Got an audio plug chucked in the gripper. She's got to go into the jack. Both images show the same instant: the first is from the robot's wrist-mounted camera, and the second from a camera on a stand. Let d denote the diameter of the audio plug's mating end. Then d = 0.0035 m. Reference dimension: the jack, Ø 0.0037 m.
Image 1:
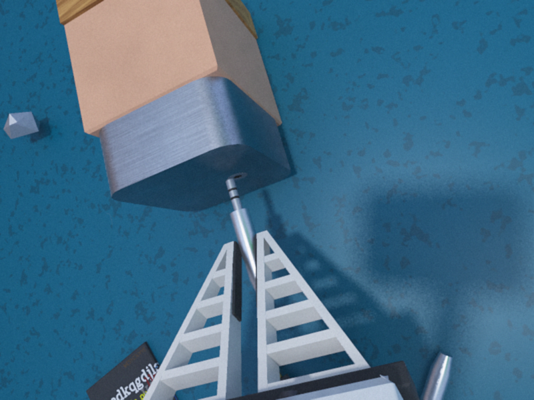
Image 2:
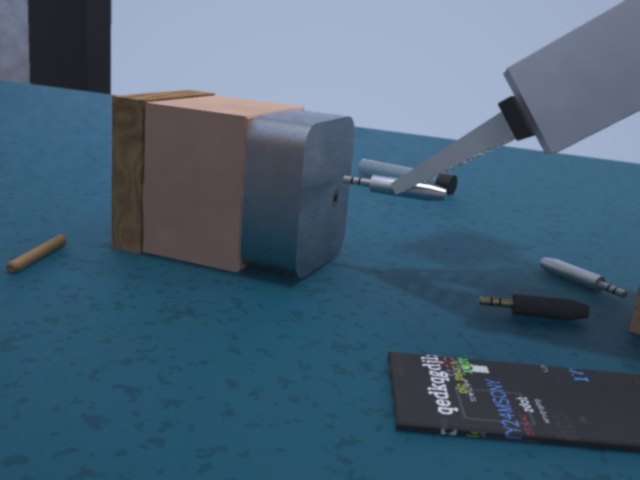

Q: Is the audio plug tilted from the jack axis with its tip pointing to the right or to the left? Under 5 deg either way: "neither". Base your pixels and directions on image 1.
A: neither
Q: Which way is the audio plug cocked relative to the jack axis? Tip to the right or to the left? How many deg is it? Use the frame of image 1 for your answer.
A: left, 2 deg
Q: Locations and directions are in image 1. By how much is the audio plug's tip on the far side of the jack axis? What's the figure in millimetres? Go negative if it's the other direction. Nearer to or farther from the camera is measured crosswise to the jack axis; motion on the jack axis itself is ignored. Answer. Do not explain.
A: -8.7
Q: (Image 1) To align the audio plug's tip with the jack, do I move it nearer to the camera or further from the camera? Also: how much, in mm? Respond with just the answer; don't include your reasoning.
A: further, 8.7 mm
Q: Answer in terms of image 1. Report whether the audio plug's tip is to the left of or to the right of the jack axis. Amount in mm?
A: left, 3.6 mm
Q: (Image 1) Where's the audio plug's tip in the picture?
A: (229, 179)
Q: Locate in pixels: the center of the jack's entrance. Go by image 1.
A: (237, 176)
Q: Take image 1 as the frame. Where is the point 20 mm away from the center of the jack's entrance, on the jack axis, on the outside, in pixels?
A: (249, 220)
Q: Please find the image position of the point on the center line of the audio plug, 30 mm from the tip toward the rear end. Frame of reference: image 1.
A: (250, 250)
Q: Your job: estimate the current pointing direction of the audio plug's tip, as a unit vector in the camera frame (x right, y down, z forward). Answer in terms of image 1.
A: [-0.30, -0.93, 0.23]
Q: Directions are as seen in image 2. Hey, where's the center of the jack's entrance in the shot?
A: (335, 198)
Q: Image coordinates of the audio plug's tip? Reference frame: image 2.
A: (343, 179)
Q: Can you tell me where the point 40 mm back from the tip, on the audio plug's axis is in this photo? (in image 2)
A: (428, 192)
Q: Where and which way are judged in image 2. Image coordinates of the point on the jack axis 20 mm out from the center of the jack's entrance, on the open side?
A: (376, 205)
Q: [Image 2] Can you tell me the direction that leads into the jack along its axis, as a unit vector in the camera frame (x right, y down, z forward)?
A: [-0.92, -0.18, 0.35]
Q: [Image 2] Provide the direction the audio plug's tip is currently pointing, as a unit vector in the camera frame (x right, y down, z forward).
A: [-0.93, -0.17, 0.32]
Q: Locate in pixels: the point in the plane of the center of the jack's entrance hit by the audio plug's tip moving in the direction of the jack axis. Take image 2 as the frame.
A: (337, 178)
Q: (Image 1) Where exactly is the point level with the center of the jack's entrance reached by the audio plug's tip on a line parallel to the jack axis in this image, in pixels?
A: (227, 172)
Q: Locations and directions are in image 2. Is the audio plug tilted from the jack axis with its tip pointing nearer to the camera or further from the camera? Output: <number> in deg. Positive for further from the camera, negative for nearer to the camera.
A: -2
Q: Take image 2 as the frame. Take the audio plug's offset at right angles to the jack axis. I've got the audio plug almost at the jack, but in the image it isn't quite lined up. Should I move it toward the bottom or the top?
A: bottom
